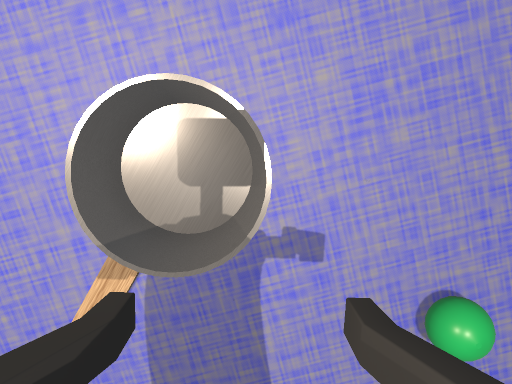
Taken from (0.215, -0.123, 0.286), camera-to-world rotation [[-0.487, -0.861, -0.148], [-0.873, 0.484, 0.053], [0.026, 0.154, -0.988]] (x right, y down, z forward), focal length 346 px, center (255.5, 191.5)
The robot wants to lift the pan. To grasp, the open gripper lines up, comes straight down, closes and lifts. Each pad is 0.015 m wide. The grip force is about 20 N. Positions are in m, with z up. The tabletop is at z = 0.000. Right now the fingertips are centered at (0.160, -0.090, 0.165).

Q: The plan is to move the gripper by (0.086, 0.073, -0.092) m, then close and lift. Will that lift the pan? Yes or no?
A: No
